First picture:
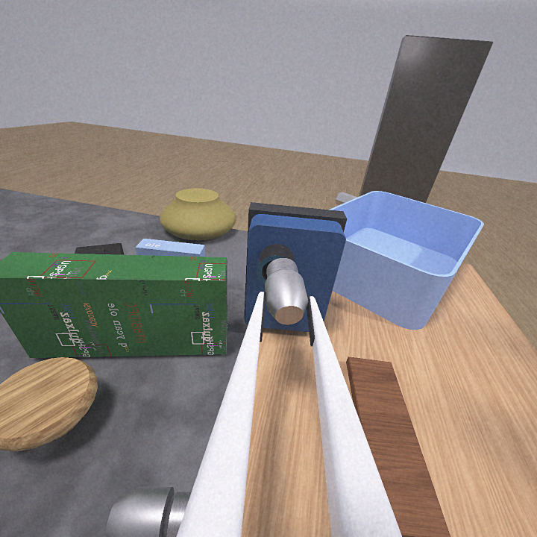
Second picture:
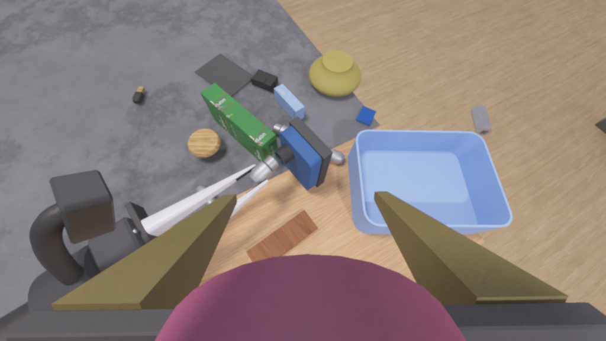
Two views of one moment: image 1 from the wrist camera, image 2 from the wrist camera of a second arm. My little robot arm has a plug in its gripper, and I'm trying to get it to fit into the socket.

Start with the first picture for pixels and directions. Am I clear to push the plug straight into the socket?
No. Swing the plug's rear end 6 deg left and 6 deg closer to the camera, pivoting on its tip. Move the plug 3 mm left and 8 mm farther from the camera. Then guide it straight in.
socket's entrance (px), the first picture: [276, 272]
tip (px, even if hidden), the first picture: [281, 267]
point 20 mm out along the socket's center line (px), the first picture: [275, 293]
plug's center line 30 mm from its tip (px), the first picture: [288, 308]
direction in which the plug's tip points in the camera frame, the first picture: [-0.07, -0.65, 0.76]
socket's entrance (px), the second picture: [279, 158]
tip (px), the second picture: [275, 159]
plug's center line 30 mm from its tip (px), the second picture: [256, 177]
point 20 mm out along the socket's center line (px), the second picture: [265, 167]
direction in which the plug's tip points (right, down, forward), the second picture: [0.69, -0.69, 0.22]
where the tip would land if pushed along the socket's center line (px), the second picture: [280, 156]
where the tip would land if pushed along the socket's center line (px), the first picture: [281, 261]

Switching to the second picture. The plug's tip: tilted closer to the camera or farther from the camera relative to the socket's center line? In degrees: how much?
closer, 2 deg
